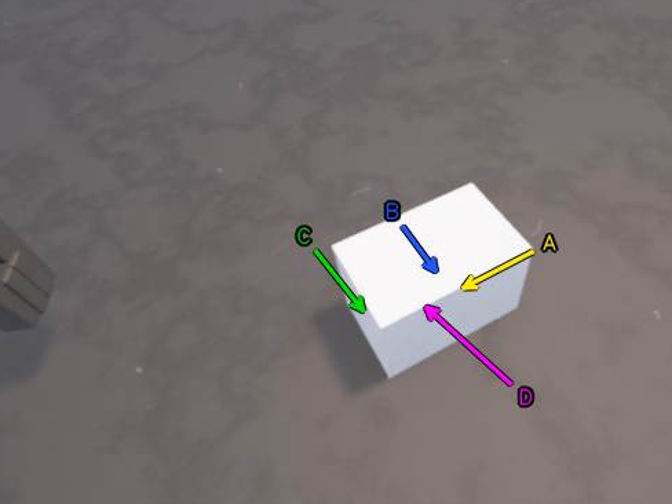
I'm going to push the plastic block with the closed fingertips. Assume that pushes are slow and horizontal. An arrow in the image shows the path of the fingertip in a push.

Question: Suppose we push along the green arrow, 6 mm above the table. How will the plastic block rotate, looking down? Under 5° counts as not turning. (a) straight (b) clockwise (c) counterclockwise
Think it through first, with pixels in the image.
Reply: The push goes from [316, 251] to [362, 310].
In the image, it goes mostly down.
The center of mass is at [431, 278]. Projected to the push's height, it's at [431, 297].
The push's line passes left of the center of mass.
Pushing down, left of the center of mass, turns it counterclockwise.
Answer: c
